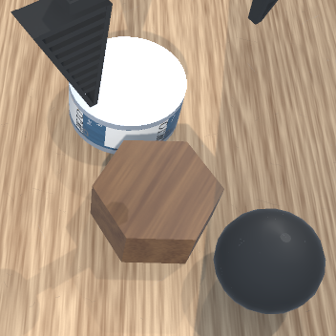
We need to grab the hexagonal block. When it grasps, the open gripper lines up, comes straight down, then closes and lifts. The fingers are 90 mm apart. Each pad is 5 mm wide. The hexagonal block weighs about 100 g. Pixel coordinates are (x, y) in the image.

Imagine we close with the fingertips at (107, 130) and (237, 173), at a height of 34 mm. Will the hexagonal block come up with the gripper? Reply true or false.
false
